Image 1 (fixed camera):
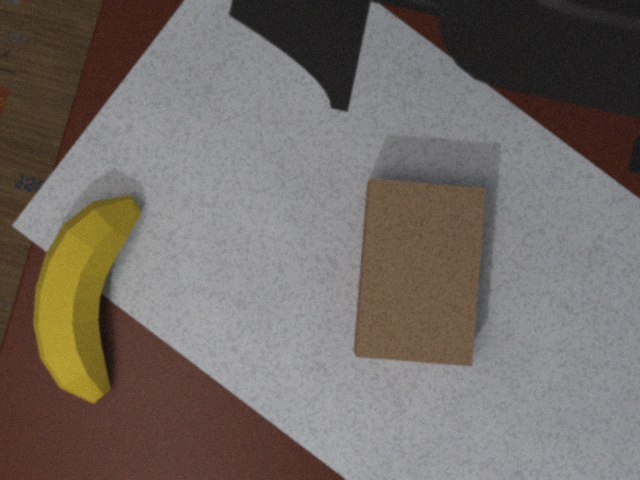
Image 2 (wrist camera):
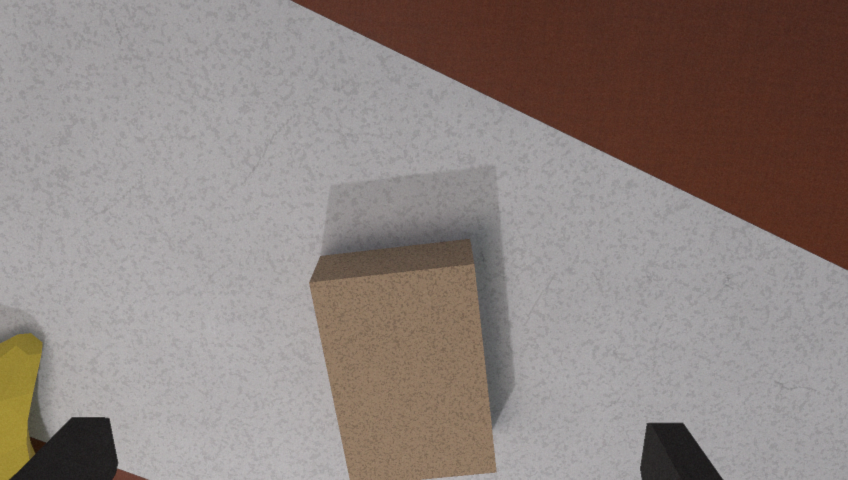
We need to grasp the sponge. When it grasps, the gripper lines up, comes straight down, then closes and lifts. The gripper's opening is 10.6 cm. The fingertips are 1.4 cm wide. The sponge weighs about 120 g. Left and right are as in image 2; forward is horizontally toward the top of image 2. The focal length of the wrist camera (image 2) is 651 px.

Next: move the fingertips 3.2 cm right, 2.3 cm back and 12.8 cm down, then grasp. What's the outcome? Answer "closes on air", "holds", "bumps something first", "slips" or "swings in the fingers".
bumps something first
